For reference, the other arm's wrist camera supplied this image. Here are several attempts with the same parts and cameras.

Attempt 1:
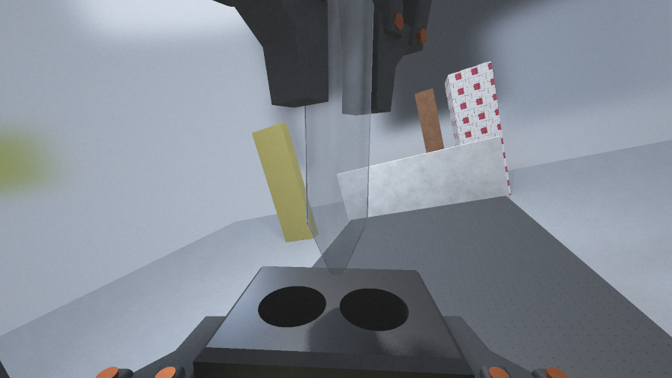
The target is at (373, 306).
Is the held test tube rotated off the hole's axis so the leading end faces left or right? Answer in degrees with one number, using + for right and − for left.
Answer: 0.0

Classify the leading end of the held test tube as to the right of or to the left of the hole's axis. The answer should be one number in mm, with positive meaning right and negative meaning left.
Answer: -13.0

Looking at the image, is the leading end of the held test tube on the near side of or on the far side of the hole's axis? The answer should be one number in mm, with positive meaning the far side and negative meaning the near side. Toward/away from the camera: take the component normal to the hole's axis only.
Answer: 2.3

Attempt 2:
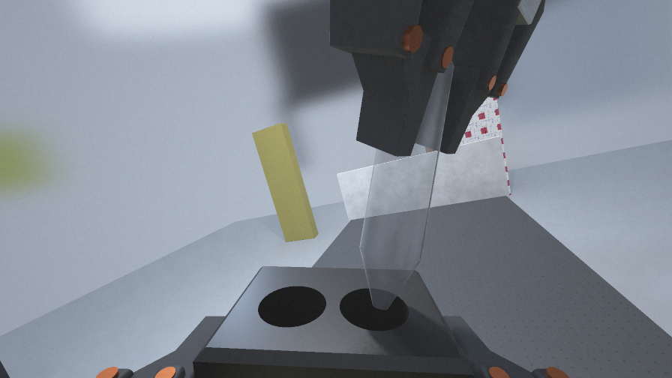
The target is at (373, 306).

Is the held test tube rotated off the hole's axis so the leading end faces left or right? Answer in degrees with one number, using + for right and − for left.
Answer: -7.4

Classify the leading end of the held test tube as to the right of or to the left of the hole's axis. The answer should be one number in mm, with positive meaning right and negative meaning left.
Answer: 2.3

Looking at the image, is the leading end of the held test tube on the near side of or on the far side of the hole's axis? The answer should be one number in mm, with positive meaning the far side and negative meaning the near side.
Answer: -1.5

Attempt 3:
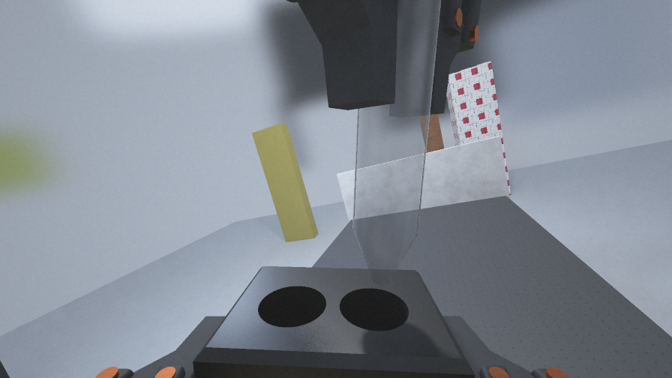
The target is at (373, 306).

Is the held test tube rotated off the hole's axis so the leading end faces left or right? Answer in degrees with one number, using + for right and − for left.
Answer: -1.4

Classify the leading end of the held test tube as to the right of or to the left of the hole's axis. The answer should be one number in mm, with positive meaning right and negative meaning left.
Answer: 2.2

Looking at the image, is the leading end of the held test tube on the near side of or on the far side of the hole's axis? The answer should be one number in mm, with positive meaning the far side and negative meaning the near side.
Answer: -0.5

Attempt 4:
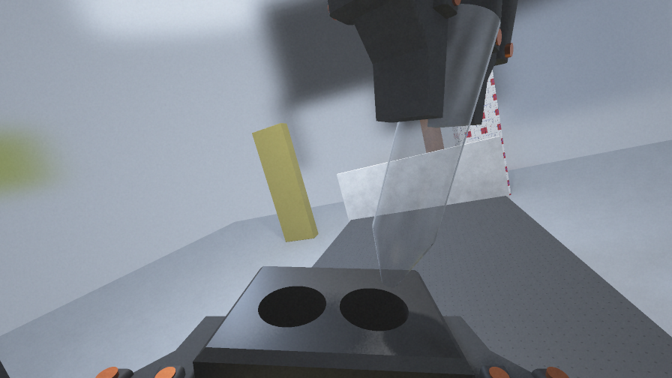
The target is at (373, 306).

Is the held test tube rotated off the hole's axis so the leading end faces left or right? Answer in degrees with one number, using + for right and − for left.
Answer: -11.4

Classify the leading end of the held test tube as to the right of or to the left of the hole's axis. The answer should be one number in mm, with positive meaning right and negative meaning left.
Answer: 4.9

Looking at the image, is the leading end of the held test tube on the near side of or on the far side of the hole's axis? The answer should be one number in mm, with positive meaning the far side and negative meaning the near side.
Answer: 2.2
